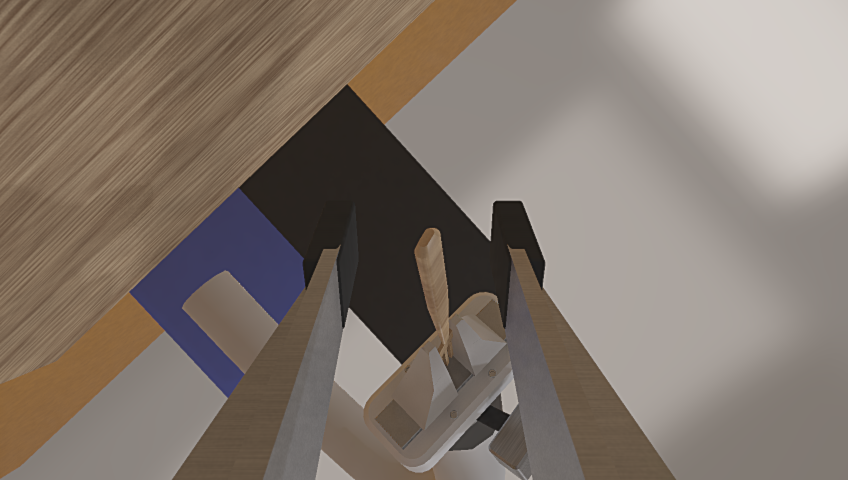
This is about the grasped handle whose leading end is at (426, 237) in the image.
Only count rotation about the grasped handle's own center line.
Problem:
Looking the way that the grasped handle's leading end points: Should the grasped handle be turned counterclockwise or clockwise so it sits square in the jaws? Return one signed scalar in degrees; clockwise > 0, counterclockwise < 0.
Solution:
-16.0
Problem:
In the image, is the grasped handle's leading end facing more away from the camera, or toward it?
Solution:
toward
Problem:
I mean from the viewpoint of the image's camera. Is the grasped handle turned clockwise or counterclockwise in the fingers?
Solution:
counterclockwise
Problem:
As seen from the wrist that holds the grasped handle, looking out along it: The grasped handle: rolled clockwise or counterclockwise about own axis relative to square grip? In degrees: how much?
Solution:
clockwise, 16.0 deg
